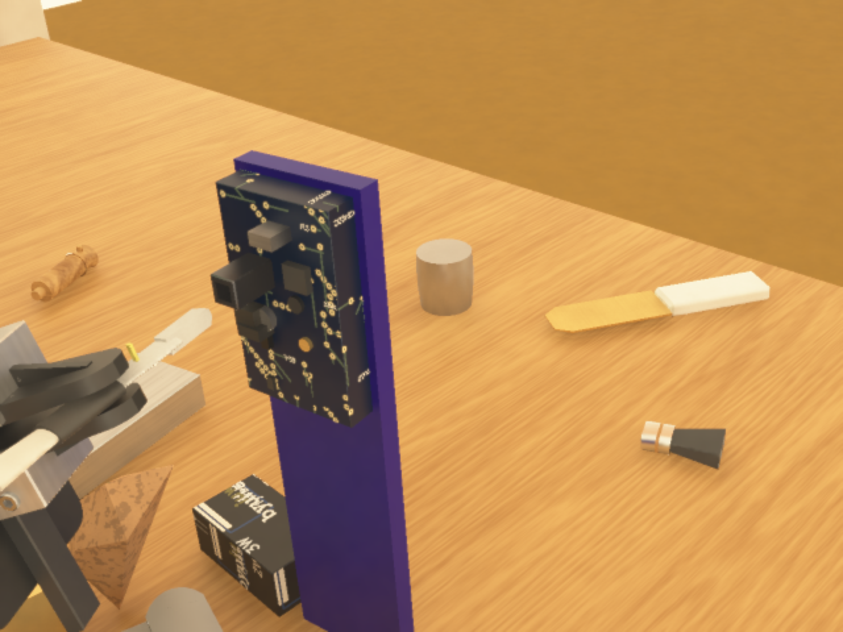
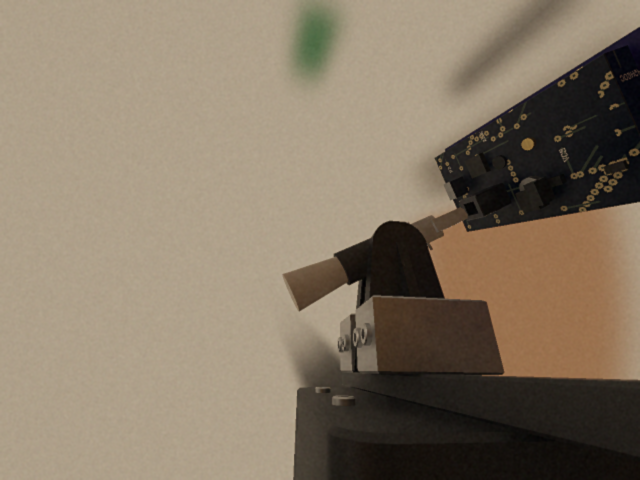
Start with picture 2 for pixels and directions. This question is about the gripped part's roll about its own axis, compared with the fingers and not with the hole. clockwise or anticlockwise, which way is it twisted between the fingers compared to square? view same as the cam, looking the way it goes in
clockwise
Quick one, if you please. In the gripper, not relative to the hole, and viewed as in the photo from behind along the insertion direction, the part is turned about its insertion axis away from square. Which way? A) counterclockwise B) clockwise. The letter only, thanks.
B
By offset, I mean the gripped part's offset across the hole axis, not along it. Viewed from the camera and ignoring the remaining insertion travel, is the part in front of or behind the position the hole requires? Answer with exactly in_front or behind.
in_front
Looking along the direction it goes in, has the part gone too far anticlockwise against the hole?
Yes
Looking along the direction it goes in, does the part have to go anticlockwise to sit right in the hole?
No
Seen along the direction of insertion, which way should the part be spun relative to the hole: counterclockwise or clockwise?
It should be spun clockwise.
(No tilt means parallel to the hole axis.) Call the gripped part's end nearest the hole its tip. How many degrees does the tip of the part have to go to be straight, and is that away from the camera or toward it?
5°, toward the camera
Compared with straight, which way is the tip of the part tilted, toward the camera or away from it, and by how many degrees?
Away from the camera, 5°
